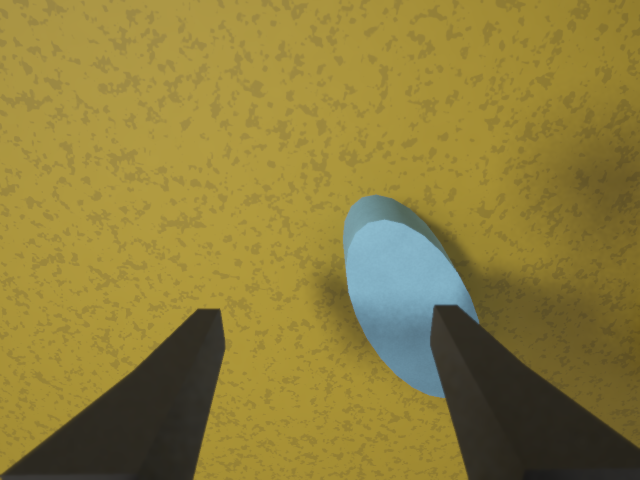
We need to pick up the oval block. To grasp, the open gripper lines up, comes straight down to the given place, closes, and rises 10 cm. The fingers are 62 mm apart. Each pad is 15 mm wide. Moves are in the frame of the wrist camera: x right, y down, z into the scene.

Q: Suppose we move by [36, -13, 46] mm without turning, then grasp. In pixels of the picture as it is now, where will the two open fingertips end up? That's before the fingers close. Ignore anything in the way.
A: [337, 271] and [491, 269]

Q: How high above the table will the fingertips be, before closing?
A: 15 mm

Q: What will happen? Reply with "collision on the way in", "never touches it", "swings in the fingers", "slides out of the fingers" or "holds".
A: holds

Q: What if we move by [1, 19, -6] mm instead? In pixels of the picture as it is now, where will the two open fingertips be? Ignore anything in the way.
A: [223, 397] and [441, 394]

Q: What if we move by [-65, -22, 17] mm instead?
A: [43, 251] and [226, 248]

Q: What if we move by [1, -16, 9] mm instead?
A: [233, 271] and [427, 268]

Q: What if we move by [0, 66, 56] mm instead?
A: [252, 456] and [397, 454]

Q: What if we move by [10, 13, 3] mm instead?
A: [256, 366] and [460, 363]

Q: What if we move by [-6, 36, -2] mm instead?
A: [202, 449] and [413, 446]

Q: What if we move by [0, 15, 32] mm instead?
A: [242, 351] and [409, 348]
